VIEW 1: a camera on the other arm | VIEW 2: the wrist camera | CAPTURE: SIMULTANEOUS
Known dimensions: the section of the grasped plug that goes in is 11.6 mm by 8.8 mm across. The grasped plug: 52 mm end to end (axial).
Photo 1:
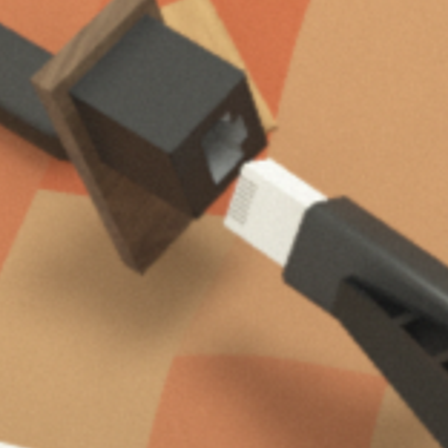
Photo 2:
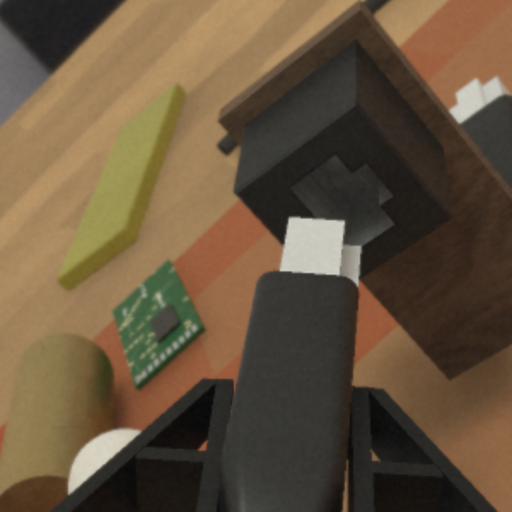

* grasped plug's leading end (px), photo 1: [246, 191]
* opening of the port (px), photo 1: [221, 148]
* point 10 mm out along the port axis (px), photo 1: [267, 176]
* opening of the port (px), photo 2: [342, 206]
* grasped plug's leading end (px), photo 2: [314, 259]
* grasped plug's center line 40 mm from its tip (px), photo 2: [284, 478]
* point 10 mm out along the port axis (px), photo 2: [341, 244]
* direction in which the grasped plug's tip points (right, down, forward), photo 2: [0.15, -0.59, 0.79]
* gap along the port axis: 8.8 mm
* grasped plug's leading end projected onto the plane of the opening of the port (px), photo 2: [316, 225]
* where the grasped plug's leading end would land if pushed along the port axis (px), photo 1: [205, 166]
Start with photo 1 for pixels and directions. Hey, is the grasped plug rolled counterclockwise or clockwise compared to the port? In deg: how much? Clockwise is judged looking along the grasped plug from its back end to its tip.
clockwise, 41°
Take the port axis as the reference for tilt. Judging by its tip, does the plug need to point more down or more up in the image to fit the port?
down
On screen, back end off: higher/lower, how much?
Lower, 3°
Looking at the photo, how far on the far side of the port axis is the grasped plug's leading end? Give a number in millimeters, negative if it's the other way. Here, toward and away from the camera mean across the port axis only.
-1.5
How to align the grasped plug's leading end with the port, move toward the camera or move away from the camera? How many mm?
away, 1.5 mm
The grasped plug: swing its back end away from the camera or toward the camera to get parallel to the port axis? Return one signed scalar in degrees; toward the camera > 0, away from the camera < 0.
-1
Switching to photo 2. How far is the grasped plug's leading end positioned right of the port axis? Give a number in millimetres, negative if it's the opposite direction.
-3.2
